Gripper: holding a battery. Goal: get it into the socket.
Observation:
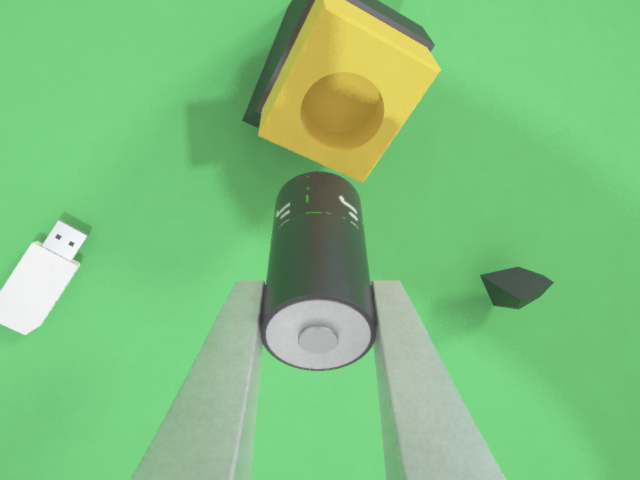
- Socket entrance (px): x=342, y=113
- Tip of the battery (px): x=318, y=207
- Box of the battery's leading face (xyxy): [275, 170, 360, 240]
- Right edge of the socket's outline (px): x=384, y=109
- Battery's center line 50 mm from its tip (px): x=318, y=336
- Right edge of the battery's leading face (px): x=360, y=204
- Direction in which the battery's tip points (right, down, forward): [0.00, -0.62, 0.78]
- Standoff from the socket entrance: 22 mm
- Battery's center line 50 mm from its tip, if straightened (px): x=324, y=336
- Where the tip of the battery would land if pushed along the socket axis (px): x=316, y=169
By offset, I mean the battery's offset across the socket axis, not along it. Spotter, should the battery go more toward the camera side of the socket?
Yes
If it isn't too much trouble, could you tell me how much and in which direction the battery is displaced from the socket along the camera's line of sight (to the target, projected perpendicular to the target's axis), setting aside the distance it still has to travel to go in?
19 mm away from the camera
